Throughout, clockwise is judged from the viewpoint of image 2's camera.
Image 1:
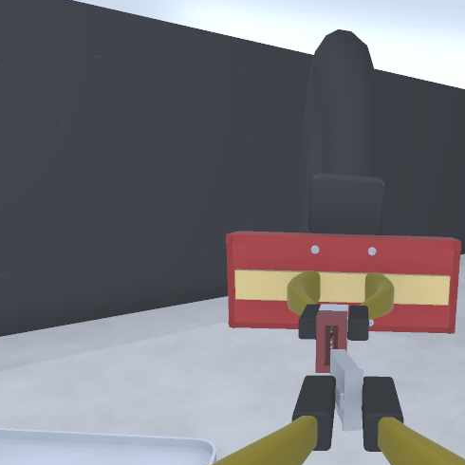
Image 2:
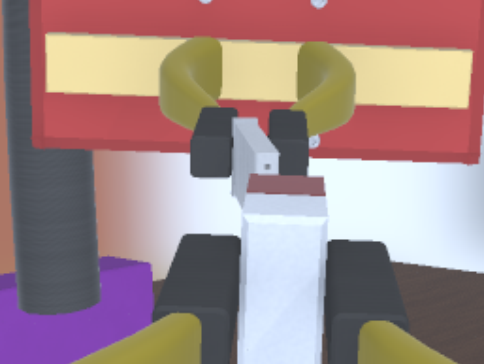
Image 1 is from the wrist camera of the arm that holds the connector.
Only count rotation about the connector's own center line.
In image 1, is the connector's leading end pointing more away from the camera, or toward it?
away
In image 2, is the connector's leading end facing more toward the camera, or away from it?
toward
